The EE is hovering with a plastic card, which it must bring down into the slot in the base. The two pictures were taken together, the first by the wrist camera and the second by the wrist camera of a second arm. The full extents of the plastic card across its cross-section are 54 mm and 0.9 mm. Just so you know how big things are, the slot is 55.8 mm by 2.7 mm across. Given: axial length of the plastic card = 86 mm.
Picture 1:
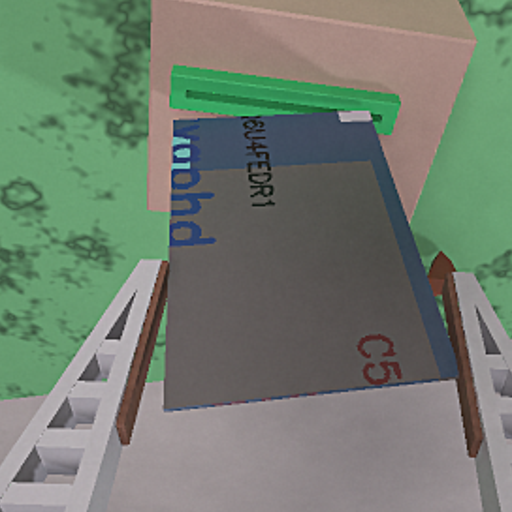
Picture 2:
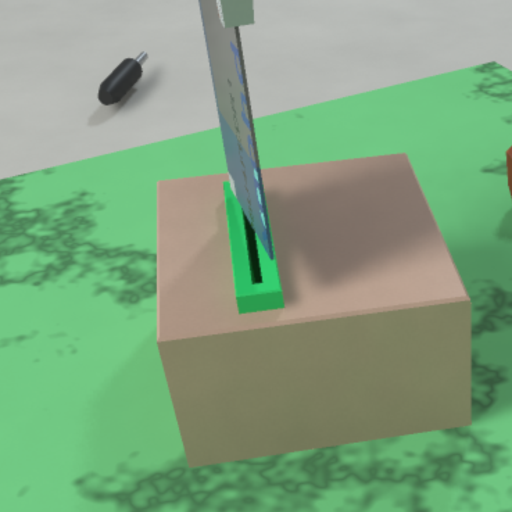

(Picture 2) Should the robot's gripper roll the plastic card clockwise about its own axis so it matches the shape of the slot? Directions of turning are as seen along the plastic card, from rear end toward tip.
Yes
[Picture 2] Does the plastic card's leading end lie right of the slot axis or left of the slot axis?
Right
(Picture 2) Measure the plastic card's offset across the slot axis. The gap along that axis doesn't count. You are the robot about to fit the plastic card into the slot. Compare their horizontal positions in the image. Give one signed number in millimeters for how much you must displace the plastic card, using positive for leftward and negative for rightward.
+0.7 mm
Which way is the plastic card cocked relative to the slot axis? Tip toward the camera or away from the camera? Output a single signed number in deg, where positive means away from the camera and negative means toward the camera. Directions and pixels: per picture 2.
-6
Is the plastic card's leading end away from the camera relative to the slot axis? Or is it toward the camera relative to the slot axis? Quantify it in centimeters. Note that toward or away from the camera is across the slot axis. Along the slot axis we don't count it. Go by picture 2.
Toward, 0.35 cm
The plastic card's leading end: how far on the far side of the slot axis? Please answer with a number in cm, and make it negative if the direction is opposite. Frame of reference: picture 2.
-0.35
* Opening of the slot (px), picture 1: [286, 106]
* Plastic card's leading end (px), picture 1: [273, 115]
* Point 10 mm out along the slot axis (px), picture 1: [286, 127]
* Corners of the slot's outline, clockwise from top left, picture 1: [186, 89], [383, 115], [380, 122], [185, 97]
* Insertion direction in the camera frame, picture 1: [-0.05, -0.64, 0.77]
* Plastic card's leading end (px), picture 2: [251, 221]
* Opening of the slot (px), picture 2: [249, 230]
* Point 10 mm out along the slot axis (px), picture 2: [243, 195]
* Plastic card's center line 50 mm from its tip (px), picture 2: [216, 12]
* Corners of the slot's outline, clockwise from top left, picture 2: [238, 185], [247, 184], [262, 283], [252, 284]
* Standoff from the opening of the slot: 0.42 cm
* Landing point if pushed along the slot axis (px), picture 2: [253, 236]
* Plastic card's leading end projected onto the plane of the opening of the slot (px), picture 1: [273, 107]
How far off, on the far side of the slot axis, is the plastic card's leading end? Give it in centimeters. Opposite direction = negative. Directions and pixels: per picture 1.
0.02
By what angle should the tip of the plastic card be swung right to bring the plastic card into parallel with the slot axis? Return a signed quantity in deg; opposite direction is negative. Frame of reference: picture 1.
6
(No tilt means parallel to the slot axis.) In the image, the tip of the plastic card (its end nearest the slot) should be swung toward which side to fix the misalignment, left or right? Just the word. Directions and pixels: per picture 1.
right
